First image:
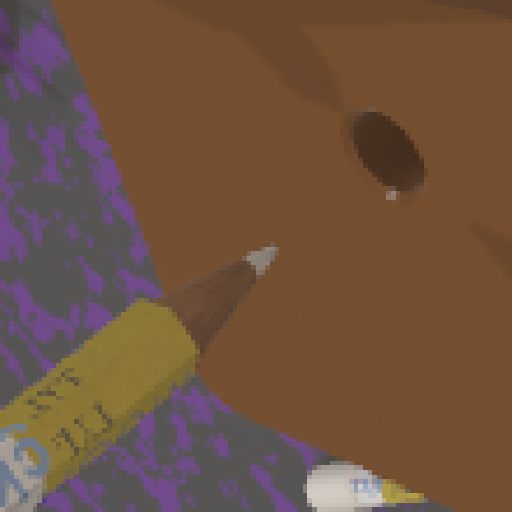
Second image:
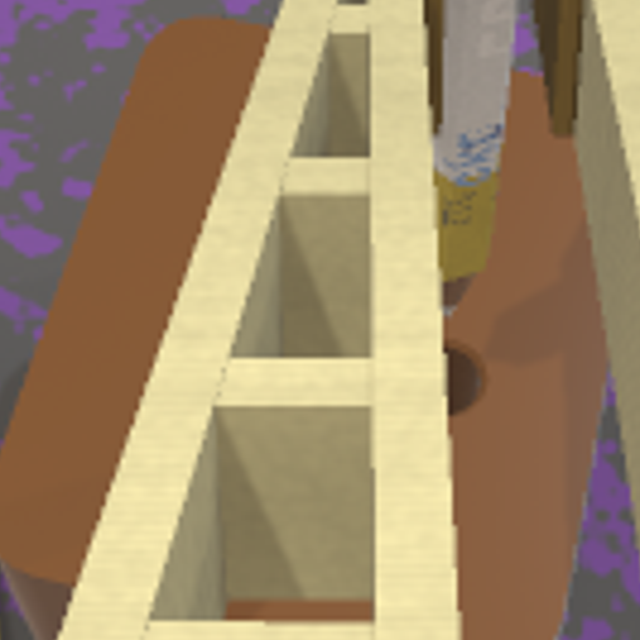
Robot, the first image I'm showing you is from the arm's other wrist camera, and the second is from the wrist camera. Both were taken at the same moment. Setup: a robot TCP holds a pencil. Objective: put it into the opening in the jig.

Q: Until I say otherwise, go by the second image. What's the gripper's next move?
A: It's lined up and straight, so slide it straight in.
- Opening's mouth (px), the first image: (383, 156)
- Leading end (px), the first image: (274, 248)
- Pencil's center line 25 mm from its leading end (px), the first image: (63, 422)
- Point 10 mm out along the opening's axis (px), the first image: (311, 216)
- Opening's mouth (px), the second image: (441, 378)
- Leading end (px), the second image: (447, 313)
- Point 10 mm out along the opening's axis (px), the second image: (445, 334)
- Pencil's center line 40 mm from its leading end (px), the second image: (466, 79)
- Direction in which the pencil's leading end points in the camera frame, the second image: [0.00, 0.66, 0.75]
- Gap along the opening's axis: 15 mm
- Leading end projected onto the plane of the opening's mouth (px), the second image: (441, 380)
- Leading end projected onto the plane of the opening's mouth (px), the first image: (385, 156)
